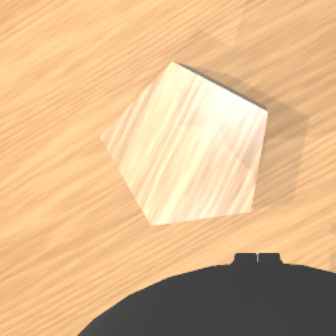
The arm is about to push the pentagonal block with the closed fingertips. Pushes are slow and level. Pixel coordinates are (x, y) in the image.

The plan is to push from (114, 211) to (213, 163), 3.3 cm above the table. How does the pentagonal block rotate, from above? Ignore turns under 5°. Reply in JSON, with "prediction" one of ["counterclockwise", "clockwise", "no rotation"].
{"prediction": "counterclockwise"}
